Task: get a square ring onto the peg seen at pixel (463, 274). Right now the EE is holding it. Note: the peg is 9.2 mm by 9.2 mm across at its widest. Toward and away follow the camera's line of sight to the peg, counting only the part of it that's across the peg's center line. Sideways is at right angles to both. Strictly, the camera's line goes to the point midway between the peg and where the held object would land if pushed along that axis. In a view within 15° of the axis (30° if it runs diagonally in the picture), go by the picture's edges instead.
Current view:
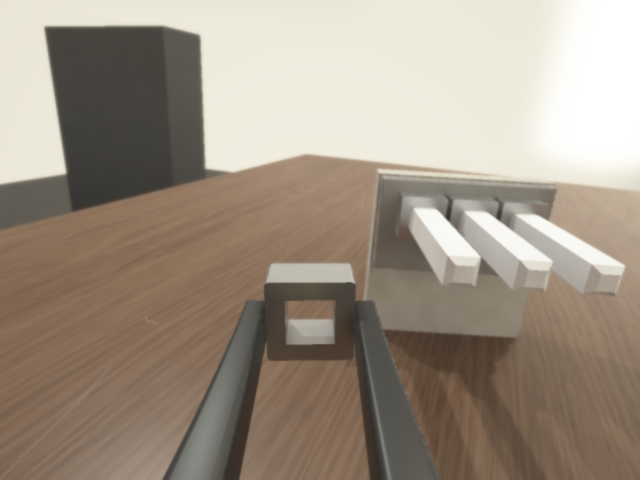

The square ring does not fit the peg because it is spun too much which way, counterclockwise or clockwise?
counterclockwise

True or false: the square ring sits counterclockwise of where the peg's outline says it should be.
True.

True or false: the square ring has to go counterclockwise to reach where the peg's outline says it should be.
False.

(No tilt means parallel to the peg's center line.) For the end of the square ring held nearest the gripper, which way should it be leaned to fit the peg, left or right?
left

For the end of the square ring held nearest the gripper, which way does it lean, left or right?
right

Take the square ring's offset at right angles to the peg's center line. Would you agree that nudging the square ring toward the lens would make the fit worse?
Yes

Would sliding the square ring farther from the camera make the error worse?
No

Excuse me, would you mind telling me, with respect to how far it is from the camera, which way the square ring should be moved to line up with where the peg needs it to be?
Farther from the camera

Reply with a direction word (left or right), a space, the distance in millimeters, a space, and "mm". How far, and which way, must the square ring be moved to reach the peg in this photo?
right 37.4 mm
